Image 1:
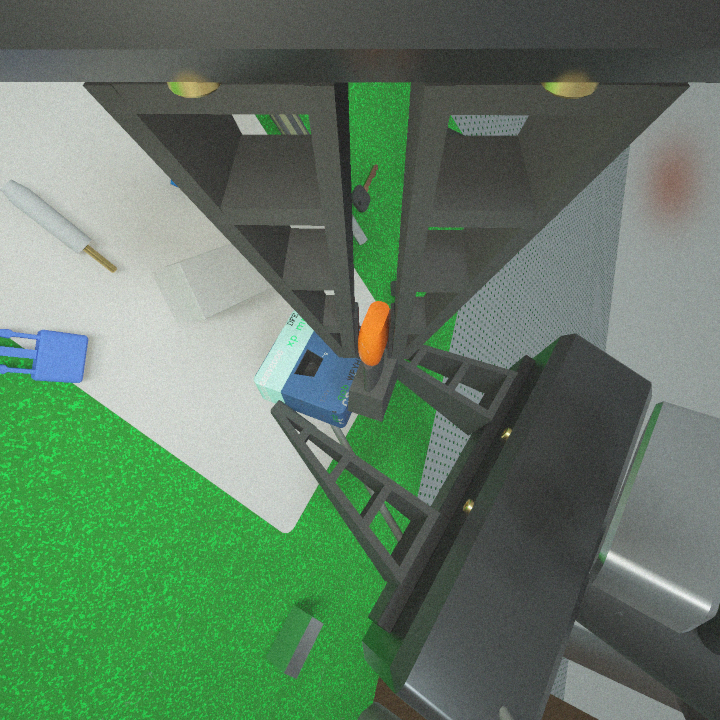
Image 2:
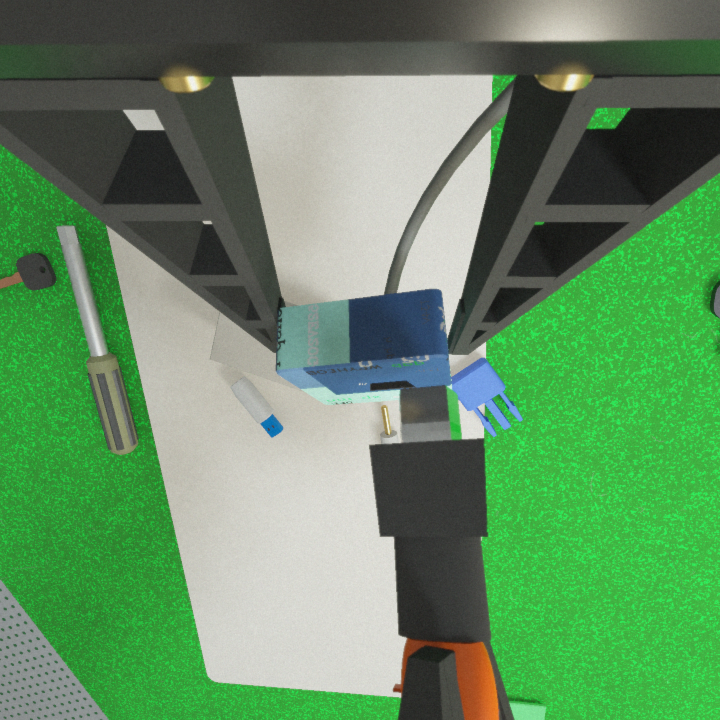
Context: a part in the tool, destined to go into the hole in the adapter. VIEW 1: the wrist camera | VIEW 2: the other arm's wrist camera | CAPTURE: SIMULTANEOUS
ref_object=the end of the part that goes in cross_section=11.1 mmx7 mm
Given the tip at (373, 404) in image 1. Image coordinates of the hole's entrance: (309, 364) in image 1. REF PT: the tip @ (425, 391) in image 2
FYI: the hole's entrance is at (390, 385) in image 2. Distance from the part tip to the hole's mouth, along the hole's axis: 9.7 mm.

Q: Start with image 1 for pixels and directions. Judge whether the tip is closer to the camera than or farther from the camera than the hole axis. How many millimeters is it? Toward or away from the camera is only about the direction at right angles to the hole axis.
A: closer, 26 mm
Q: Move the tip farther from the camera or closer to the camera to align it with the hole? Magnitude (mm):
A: farther, 26 mm
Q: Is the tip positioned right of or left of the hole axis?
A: right
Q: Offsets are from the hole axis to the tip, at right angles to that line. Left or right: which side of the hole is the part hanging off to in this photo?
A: right
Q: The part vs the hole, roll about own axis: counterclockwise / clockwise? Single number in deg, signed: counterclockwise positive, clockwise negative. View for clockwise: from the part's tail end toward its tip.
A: 3
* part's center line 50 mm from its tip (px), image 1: (375, 326)
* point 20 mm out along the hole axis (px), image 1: (303, 338)
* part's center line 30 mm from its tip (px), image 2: (438, 574)
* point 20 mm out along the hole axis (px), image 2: (394, 463)
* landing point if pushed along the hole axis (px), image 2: (421, 340)
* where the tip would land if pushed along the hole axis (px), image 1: (372, 414)
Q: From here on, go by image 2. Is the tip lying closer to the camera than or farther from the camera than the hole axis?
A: closer
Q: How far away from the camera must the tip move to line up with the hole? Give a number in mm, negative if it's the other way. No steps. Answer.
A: 33
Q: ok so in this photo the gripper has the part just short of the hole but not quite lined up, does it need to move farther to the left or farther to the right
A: farther to the left
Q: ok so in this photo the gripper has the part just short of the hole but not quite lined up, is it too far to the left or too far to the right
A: too far to the right
